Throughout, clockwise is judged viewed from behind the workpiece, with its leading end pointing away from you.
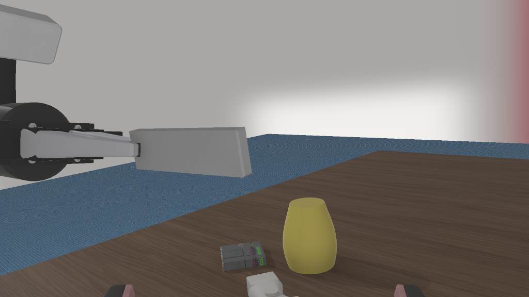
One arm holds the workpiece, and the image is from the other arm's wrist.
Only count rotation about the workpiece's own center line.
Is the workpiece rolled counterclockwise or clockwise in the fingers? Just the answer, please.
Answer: clockwise
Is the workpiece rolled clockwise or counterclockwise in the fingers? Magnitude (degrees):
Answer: clockwise, 14°
